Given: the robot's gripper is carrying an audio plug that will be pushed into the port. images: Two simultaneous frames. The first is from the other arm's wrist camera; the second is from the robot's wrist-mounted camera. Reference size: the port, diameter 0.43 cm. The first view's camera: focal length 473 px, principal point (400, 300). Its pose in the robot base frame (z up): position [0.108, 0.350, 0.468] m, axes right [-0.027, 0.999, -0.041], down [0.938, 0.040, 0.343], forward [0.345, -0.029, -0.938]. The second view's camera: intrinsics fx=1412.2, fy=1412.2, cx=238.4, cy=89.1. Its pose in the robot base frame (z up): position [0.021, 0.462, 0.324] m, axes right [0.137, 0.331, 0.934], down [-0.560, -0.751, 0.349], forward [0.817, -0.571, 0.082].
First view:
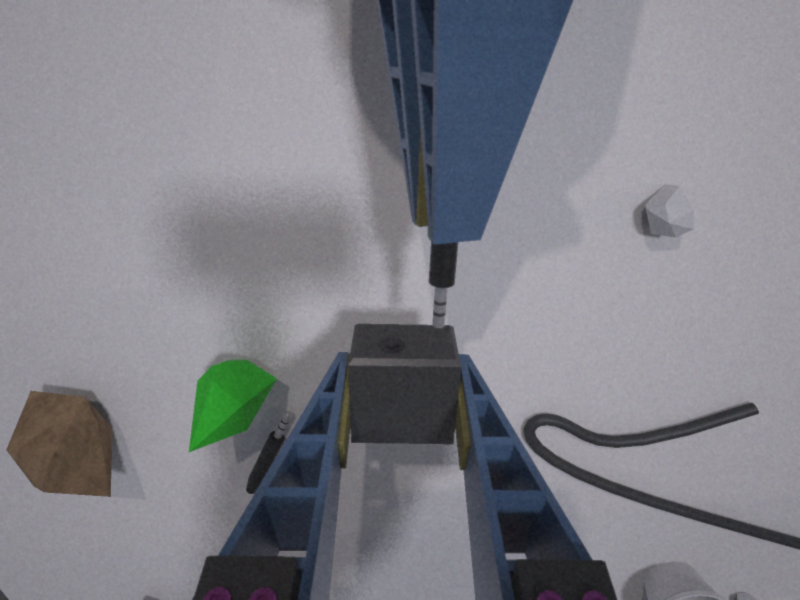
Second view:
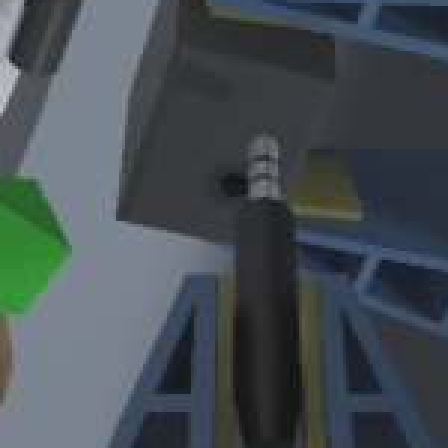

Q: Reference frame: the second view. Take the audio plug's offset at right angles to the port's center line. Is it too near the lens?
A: Yes

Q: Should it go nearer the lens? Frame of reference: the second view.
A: No

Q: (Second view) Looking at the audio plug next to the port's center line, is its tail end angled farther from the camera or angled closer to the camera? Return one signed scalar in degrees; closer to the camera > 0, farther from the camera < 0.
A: 0

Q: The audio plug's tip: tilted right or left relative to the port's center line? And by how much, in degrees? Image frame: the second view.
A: 0°
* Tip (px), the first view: (438, 326)
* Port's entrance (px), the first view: (391, 345)
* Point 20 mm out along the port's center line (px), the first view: (392, 283)
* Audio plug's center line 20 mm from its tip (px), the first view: (443, 262)
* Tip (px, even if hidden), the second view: (263, 144)
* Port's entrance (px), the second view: (233, 185)
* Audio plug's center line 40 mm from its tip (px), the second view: (267, 391)
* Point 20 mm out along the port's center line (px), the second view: (232, 292)
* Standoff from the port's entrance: 6.7 mm
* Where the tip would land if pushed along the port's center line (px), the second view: (262, 111)
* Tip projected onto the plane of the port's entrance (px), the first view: (436, 346)
